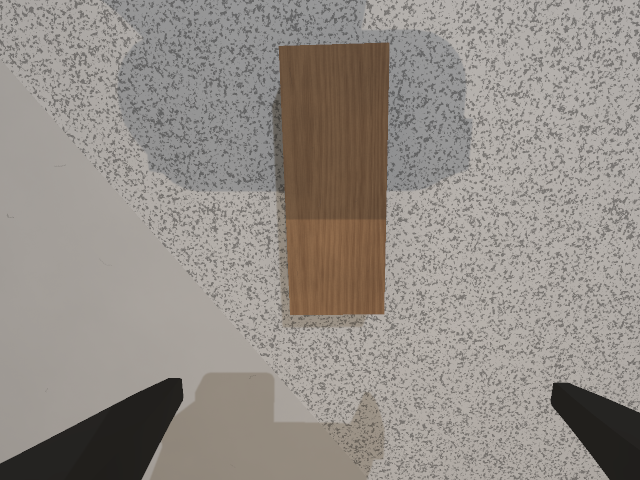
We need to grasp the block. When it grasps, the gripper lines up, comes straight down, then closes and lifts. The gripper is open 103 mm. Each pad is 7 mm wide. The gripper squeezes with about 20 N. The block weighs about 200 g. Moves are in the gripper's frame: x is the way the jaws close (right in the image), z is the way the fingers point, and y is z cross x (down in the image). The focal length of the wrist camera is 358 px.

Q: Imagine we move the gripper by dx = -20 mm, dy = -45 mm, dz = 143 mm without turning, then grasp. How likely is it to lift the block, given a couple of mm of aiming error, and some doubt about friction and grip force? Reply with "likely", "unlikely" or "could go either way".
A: likely

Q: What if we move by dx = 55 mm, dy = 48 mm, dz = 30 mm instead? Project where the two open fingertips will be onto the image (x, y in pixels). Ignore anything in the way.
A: (362, 449) and (631, 453)

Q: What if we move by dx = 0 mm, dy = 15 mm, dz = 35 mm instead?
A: (222, 366) and (490, 369)
